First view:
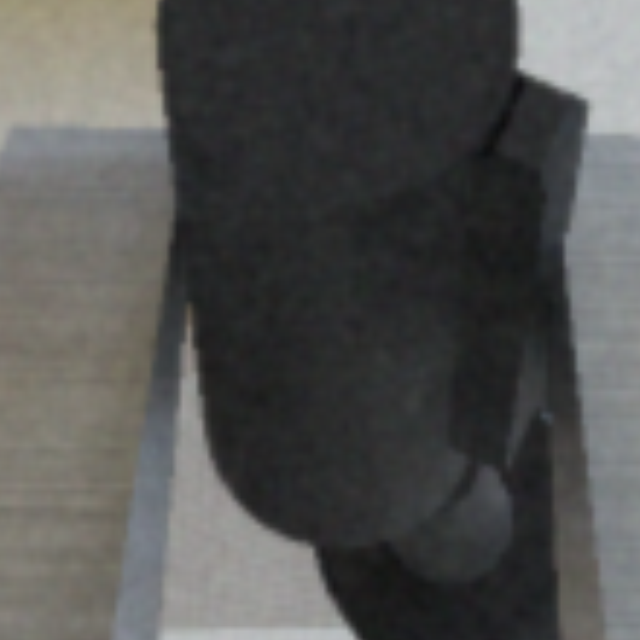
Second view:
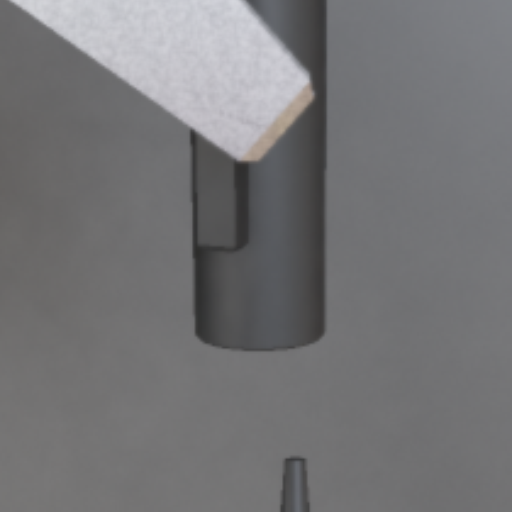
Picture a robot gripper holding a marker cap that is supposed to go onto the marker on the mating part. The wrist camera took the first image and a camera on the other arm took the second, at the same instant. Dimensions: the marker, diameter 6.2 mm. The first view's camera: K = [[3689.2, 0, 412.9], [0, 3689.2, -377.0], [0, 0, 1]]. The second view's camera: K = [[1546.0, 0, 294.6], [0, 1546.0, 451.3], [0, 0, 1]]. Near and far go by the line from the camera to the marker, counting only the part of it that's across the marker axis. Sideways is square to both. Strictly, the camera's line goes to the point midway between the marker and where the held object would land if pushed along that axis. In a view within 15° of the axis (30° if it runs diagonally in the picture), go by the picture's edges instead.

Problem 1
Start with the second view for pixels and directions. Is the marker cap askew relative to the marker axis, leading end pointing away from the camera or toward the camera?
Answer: Away
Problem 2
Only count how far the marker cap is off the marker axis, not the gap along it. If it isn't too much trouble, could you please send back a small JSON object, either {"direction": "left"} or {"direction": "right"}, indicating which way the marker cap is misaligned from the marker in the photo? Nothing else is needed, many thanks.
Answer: {"direction": "left"}
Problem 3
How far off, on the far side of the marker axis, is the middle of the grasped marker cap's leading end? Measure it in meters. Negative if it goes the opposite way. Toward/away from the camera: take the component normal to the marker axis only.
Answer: 0.0011
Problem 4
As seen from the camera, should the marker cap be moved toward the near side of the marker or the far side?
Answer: near
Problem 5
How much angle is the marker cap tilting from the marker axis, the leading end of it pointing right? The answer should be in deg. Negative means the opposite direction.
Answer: 0.1
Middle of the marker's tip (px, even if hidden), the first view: (399, 412)
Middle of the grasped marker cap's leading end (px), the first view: (339, 414)
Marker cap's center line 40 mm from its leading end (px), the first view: (338, 72)
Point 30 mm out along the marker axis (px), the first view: (296, 192)
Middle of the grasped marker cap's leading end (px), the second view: (259, 335)
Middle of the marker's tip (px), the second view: (295, 459)
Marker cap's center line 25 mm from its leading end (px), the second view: (257, 41)
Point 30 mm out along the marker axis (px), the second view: (295, 112)
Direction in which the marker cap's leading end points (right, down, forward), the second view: [0.00, 0.95, 0.32]
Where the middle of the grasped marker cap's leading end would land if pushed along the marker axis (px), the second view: (260, 457)
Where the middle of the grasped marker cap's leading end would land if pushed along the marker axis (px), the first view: (375, 481)
